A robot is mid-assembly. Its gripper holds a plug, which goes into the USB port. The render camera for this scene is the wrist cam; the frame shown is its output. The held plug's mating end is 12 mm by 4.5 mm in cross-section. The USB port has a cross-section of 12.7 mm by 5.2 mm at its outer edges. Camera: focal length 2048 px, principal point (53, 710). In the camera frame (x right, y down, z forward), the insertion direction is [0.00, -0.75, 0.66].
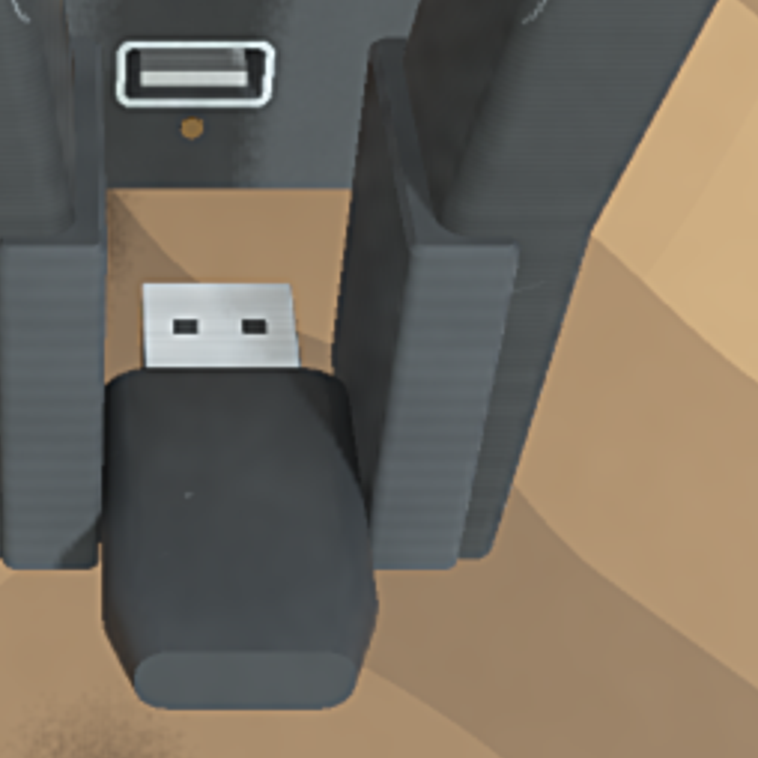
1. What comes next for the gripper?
It's lined up and straight, so guide it straight in.
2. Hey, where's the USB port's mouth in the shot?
(194, 74)
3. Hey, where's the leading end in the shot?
(214, 305)
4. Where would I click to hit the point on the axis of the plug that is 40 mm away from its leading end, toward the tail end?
(244, 674)
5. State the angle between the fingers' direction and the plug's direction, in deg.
90.0°
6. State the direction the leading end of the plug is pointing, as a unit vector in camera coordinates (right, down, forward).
[0.00, -0.75, 0.66]
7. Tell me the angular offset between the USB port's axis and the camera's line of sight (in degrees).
31.3°
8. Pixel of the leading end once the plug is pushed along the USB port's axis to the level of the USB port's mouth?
(194, 72)
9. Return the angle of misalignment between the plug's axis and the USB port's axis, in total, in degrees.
0.1°
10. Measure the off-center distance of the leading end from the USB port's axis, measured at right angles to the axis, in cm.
0.02 cm
